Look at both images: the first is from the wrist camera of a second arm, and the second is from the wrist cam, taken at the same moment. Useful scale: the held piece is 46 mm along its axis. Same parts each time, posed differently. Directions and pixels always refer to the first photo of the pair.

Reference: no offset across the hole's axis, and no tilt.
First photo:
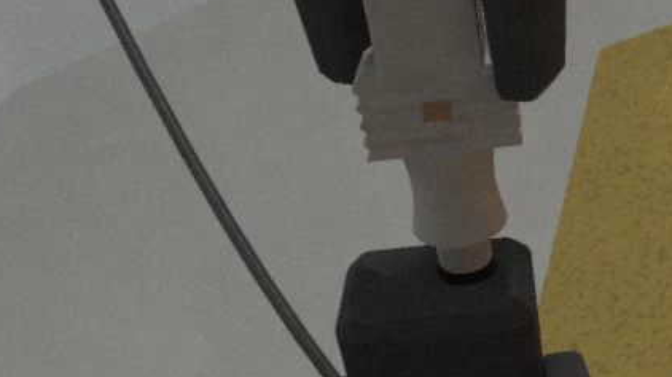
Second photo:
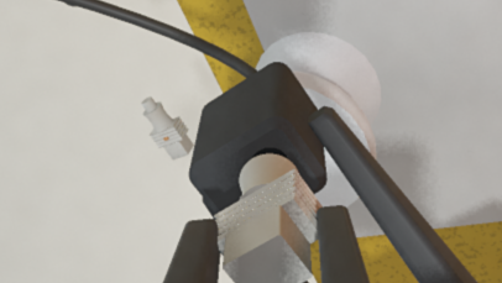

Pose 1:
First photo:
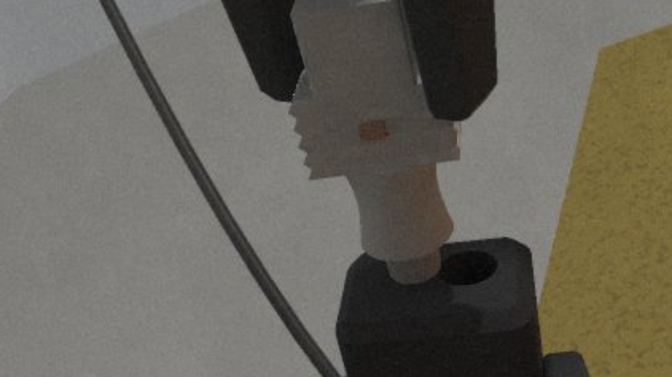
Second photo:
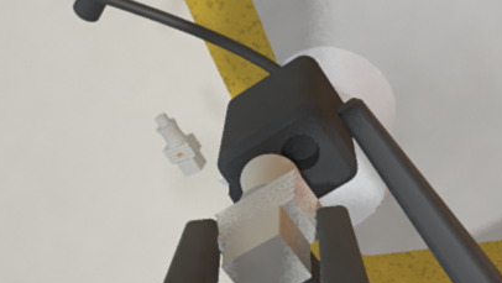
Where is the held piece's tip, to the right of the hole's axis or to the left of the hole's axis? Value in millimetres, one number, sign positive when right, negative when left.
-8.3

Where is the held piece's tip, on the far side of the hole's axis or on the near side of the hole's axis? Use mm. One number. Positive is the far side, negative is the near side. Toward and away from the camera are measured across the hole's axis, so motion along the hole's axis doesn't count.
+1.8

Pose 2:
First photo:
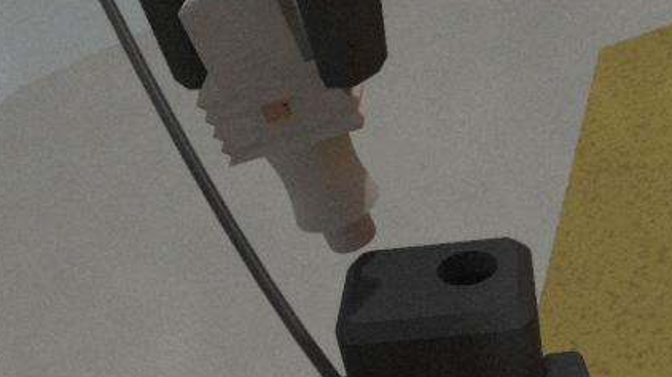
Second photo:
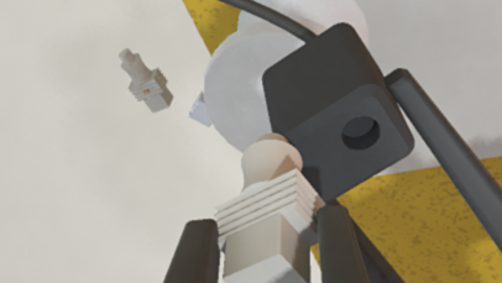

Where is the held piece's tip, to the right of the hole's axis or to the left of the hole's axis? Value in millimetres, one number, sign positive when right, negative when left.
-17.7

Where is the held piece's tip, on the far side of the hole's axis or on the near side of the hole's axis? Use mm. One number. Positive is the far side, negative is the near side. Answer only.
+14.4

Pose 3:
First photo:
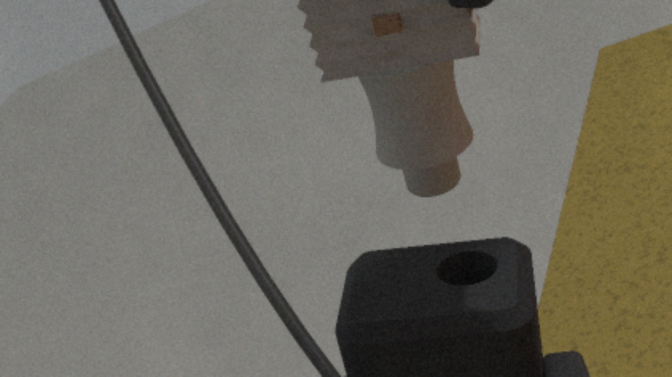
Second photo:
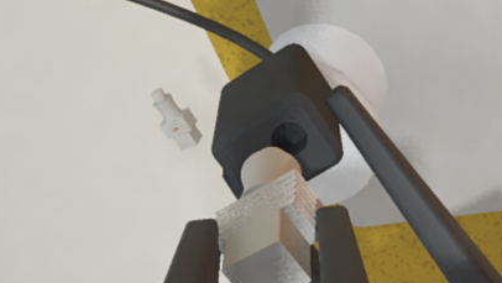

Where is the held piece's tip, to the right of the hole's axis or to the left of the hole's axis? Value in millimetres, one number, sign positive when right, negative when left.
-2.9

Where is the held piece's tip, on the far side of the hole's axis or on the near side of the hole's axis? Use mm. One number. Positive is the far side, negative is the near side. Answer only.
+3.5

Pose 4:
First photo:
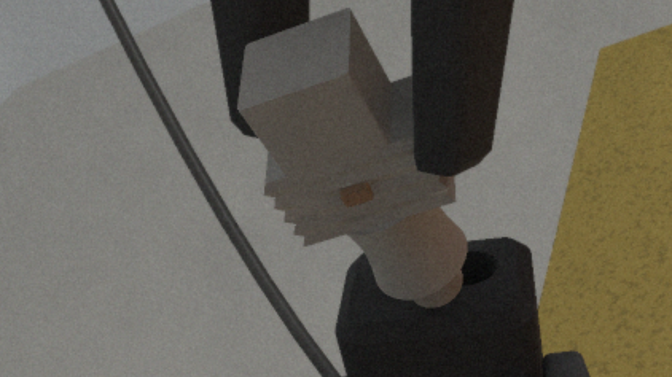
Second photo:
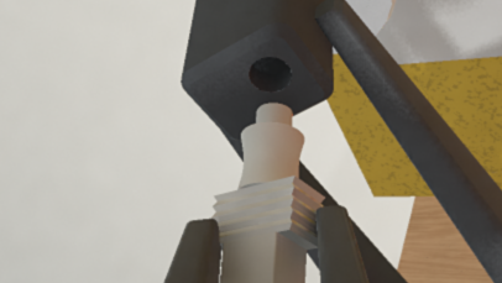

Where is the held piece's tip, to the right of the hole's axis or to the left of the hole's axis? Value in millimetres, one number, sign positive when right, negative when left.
-5.1

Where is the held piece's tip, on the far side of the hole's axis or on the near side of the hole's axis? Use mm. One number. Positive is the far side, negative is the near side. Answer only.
-7.5
